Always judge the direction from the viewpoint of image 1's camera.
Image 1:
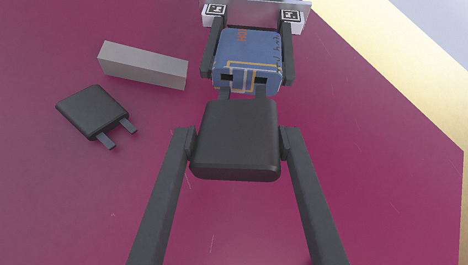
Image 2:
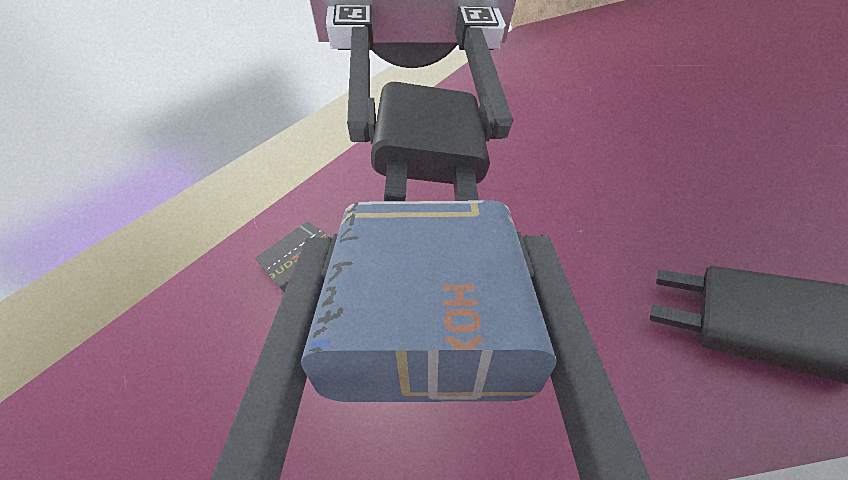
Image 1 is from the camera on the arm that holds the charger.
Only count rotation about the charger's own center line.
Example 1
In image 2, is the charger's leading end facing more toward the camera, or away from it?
toward
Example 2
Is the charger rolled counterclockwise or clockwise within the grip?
counterclockwise
